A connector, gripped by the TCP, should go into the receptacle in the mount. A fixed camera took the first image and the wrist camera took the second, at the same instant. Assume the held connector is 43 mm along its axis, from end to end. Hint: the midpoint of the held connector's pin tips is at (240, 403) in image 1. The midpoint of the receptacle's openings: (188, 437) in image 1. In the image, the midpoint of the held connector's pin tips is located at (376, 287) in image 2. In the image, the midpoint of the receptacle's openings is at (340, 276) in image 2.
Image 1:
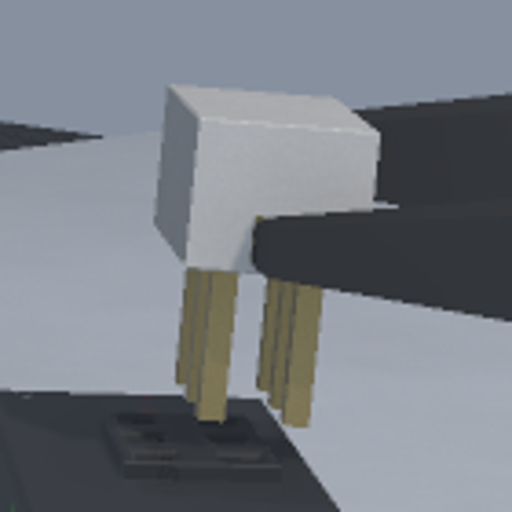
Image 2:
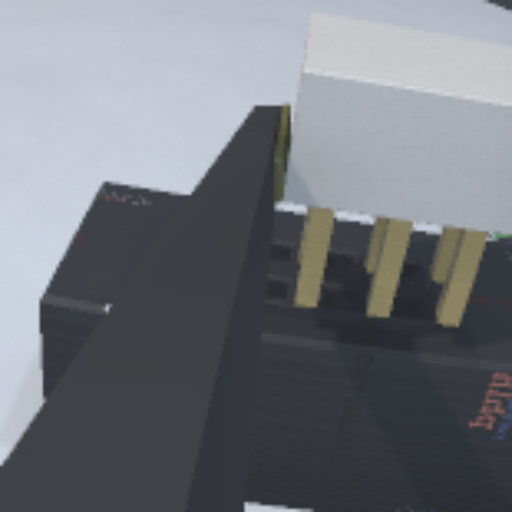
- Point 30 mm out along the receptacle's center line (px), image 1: (200, 228)
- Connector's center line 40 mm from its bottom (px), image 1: (268, 127)
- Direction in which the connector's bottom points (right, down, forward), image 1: [-0.09, 0.98, 0.15]
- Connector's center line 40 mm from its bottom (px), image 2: (427, 75)
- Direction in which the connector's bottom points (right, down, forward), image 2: [-0.17, 0.88, 0.45]
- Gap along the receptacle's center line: 4.0 mm
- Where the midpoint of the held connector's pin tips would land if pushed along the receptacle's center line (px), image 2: (372, 306)
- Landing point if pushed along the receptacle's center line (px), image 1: (238, 430)
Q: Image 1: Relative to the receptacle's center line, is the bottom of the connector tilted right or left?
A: Left
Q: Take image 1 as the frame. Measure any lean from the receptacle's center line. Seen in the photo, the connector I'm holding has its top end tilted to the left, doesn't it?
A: No
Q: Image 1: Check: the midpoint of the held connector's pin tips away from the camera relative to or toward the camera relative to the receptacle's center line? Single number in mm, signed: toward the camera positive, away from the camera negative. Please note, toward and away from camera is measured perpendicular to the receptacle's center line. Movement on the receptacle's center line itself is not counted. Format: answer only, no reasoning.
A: -6.6
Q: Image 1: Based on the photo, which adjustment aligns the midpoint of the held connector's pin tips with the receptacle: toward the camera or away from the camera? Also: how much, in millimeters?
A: Toward, 6.6 mm
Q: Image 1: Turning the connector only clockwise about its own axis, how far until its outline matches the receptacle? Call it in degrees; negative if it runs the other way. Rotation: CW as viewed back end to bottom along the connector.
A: 0.0
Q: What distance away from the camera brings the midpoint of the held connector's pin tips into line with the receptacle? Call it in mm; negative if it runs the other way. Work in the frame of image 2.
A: 7.1
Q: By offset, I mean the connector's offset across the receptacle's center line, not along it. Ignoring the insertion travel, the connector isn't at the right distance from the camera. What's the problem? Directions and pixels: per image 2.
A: It's too close to the camera.
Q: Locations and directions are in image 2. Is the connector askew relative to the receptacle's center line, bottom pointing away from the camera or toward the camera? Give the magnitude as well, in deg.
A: Away, 2.5°
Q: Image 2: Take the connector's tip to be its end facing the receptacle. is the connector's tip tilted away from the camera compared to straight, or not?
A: yes
